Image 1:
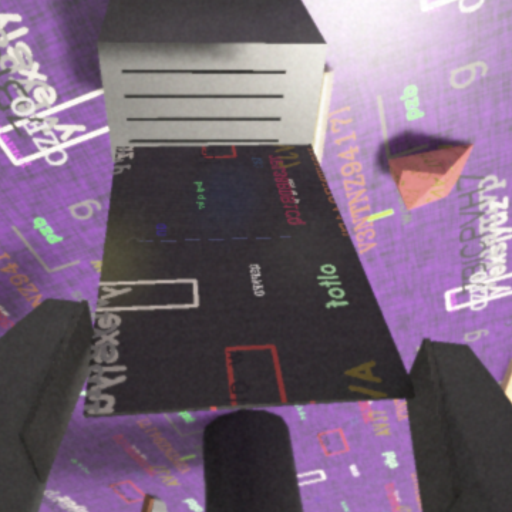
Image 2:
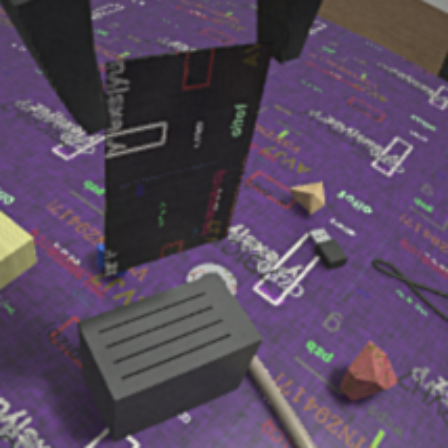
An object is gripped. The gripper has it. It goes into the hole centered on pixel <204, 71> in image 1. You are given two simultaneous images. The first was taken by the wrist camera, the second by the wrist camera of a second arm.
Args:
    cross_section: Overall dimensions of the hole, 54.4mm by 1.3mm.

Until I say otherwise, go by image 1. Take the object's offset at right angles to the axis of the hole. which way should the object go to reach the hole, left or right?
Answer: left

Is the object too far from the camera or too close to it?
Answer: Too far from the camera, by 3.8 mm.

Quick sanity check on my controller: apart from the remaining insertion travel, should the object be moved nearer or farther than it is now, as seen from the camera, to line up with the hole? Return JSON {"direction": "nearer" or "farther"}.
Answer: {"direction": "nearer"}
